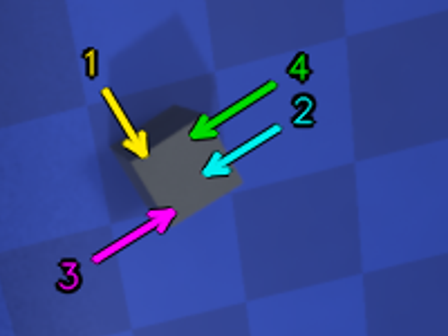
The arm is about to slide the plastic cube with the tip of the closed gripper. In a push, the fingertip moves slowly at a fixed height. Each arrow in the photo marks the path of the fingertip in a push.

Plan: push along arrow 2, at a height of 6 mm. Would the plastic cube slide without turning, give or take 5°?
No.
